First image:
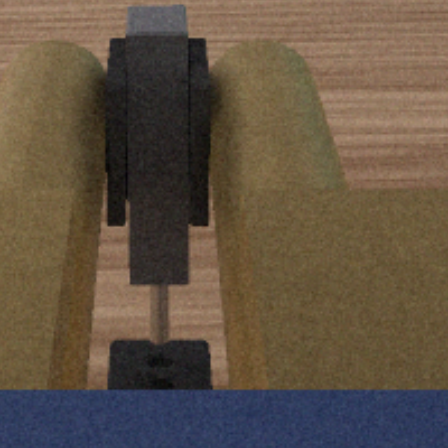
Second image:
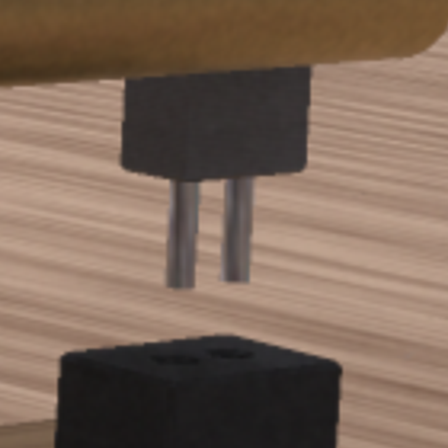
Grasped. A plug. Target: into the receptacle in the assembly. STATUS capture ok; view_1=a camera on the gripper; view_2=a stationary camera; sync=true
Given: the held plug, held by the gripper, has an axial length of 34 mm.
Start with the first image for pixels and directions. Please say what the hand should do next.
It's lined up and straight, so slide it straight in.
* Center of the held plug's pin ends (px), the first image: (160, 329)
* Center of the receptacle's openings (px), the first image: (159, 371)
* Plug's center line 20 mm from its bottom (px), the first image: (158, 151)
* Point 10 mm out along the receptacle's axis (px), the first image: (159, 284)
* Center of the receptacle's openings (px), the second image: (201, 356)
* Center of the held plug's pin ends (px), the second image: (207, 283)
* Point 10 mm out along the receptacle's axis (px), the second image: (211, 206)
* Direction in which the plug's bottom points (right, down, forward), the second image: [-0.05, 0.99, 0.10]
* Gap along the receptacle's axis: 5 mm
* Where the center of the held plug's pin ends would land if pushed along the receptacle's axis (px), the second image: (202, 356)
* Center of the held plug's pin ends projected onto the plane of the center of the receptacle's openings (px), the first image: (160, 371)
